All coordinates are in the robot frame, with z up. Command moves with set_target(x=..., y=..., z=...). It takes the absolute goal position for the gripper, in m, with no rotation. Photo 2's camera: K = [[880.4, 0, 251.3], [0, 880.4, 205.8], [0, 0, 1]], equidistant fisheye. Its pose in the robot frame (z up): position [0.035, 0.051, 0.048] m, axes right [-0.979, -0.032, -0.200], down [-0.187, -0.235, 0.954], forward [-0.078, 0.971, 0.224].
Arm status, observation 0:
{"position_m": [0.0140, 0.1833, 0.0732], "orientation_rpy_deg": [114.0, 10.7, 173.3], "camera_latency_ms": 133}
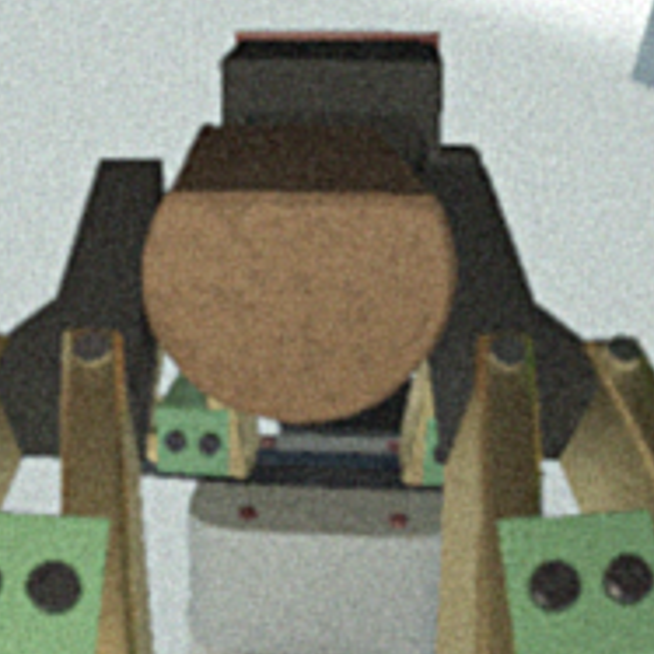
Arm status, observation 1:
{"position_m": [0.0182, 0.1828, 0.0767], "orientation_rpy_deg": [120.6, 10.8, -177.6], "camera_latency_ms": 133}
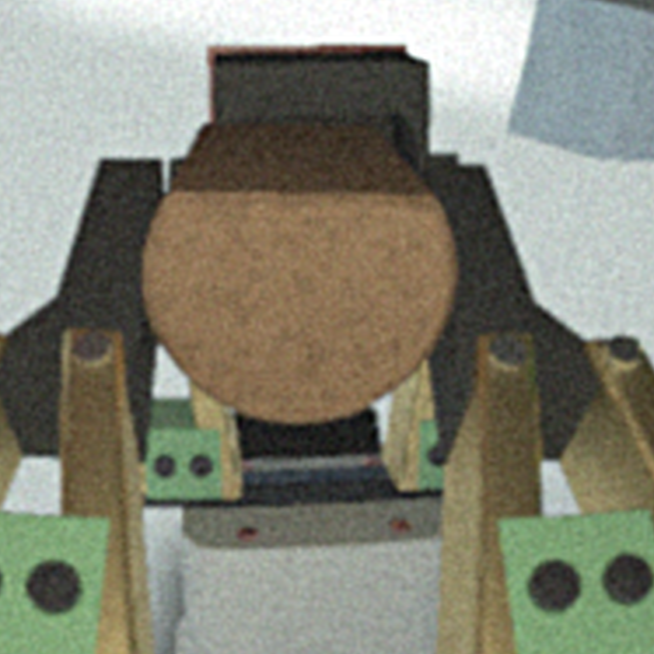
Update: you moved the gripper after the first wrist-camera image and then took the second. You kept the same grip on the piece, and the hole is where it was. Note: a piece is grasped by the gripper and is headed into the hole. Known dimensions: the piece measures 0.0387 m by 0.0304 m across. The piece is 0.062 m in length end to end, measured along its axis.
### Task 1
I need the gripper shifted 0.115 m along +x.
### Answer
set_target(x=0.1332, y=0.1828, z=0.0767)
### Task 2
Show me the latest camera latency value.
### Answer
133 ms
